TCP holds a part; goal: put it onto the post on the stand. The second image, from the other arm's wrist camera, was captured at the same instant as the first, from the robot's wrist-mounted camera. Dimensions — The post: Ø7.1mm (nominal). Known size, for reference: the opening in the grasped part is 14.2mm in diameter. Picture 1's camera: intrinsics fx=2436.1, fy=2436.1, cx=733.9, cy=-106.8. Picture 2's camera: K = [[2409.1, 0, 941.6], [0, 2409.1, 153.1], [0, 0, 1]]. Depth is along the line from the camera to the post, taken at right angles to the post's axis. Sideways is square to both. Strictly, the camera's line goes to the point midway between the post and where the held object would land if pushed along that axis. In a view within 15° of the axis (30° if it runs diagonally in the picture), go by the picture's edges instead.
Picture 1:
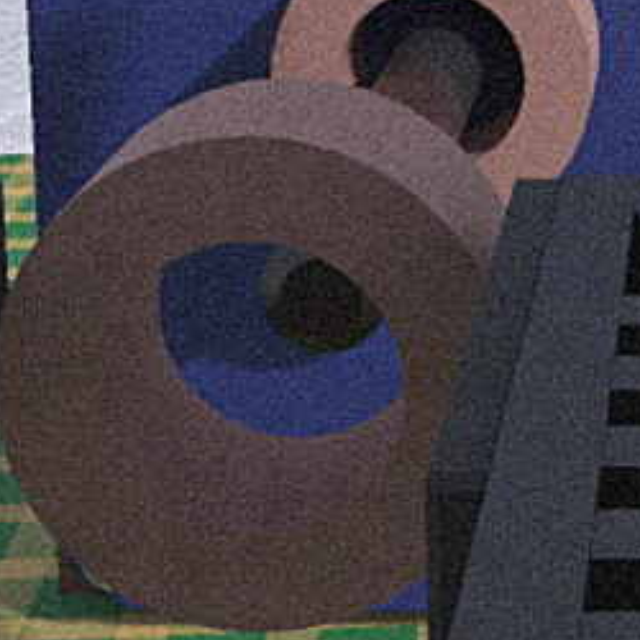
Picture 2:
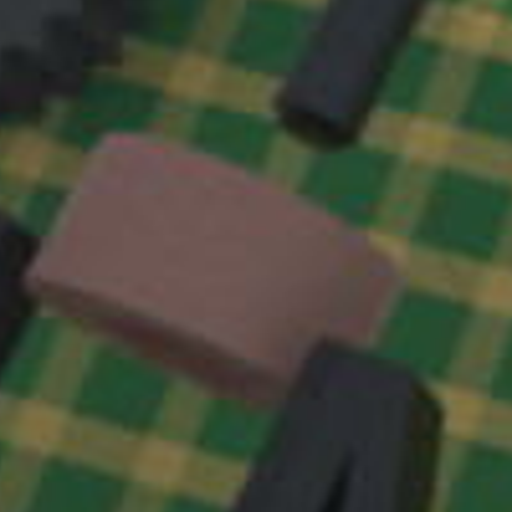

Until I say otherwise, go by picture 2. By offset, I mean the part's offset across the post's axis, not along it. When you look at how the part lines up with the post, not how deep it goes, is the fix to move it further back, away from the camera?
Yes

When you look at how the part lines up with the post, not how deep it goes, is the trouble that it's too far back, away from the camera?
No

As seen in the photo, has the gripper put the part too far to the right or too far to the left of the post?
It has put it too far to the left.

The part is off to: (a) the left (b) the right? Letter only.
a
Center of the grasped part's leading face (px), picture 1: (296, 306)
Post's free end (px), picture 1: (321, 299)
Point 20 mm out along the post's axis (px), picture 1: (251, 436)
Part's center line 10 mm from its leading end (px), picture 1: (260, 373)
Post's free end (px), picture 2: (307, 137)
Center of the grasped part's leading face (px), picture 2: (255, 211)
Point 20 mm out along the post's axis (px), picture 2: (183, 374)
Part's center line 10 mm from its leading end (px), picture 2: (192, 331)
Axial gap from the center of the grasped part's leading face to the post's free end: 7.2 mm
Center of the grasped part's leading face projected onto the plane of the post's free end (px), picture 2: (299, 127)
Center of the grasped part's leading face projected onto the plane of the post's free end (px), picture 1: (319, 263)

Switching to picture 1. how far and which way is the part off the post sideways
1.0 mm left

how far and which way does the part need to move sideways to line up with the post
1.0 mm right
